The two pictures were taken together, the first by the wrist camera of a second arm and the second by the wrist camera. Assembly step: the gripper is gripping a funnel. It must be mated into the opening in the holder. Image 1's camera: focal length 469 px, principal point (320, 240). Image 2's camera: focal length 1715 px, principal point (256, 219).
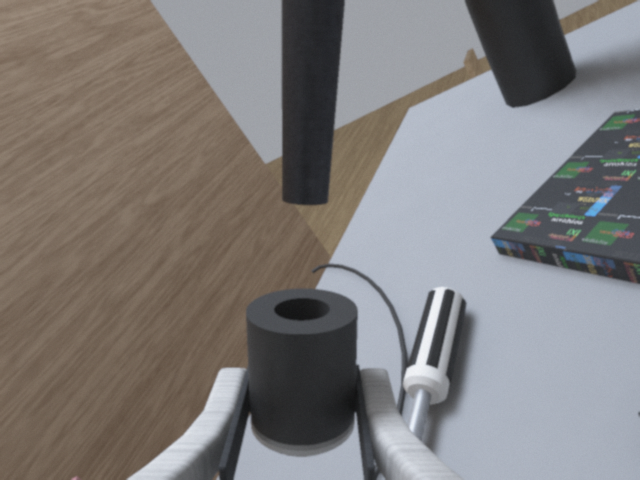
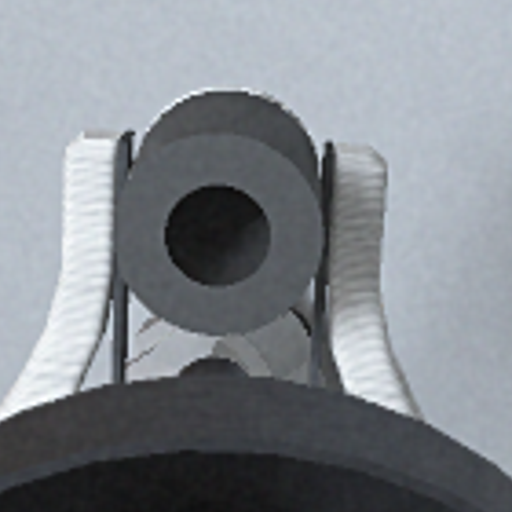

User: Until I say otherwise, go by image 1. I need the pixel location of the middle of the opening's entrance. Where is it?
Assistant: (302, 308)
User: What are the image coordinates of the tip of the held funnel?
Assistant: (305, 200)
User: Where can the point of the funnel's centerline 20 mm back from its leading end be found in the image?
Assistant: (309, 93)
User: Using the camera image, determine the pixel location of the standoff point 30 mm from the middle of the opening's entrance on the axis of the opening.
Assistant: (300, 178)
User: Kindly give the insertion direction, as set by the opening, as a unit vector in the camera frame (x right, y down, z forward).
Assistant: [0.00, 0.96, 0.27]
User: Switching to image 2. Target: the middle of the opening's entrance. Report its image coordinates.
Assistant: (217, 236)
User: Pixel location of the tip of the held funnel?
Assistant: (212, 395)
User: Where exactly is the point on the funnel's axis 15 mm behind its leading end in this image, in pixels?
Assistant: (212, 451)
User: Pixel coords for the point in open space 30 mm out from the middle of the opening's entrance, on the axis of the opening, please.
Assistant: (204, 315)
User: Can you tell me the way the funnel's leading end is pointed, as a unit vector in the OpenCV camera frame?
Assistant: [-0.02, -0.27, 0.96]
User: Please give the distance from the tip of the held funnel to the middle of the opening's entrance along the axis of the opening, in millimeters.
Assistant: 27.0
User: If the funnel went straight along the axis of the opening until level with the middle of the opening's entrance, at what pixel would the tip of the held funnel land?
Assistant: (223, 315)
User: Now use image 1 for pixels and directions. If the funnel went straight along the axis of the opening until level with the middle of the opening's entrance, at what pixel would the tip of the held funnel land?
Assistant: (306, 328)
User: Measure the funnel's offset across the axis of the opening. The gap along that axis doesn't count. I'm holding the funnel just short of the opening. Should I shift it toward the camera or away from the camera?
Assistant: I should shift it away from the camera.
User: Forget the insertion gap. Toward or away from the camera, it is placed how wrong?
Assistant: Too much toward the camera
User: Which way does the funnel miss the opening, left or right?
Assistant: right
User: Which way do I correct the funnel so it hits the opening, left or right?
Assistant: left
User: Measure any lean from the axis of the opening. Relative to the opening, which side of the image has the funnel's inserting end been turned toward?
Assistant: Left
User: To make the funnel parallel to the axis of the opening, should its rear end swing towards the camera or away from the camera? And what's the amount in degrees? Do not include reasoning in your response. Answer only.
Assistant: 0°
